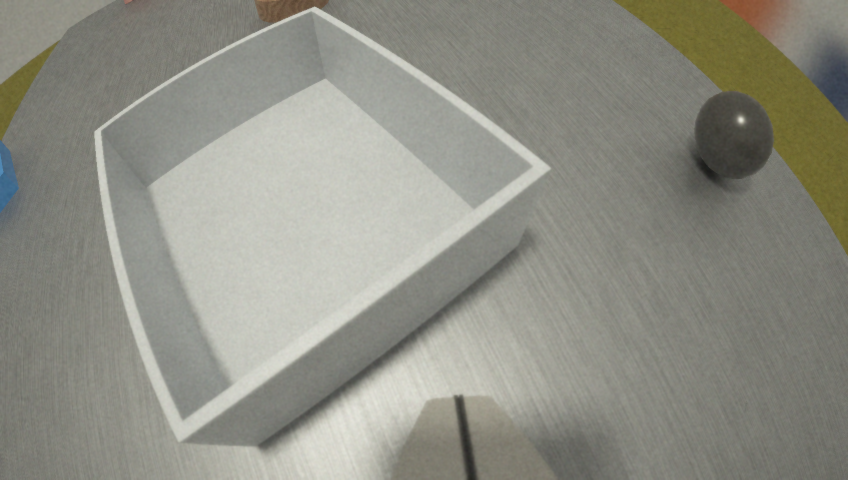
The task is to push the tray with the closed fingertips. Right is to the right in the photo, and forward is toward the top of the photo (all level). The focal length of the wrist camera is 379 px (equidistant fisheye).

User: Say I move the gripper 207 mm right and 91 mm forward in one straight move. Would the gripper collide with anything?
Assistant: No.

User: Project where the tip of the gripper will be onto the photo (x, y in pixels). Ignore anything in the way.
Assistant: (796, 182)

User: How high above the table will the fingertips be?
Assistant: 29 mm
